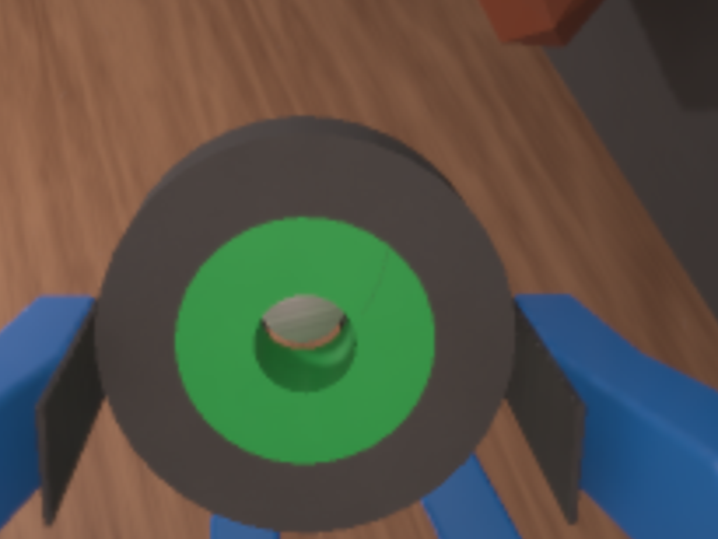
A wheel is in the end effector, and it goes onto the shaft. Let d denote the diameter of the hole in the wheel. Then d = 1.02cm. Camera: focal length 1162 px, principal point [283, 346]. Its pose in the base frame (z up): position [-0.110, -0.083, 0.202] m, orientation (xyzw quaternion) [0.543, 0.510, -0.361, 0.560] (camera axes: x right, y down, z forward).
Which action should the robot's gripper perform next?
Tilt the wheel's back end 3° right and 5° up in the image, pivoting on its leading end. Then guide it straight on.
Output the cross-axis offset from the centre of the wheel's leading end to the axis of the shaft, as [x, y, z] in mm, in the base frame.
[0.3, 0.0, -0.2]
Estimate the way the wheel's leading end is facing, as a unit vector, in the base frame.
[-0.13, -0.97, -0.18]
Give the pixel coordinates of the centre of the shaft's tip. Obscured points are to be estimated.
[302, 300]
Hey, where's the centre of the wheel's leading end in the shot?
[303, 305]
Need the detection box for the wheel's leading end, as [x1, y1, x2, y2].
[116, 115, 491, 476]
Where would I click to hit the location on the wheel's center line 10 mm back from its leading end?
[304, 333]
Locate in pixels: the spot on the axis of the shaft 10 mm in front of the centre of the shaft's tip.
[309, 320]
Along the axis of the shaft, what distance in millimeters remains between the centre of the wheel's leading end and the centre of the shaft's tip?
Hard to tell when looking along the axis: probably 0 to 8 mm. A look from the side would help.
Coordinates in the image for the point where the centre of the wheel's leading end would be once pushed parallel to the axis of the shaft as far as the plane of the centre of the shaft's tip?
[300, 298]
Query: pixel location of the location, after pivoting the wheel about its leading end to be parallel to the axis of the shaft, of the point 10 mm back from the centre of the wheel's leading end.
[310, 325]
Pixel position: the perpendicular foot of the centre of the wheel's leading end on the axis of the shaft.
[305, 307]
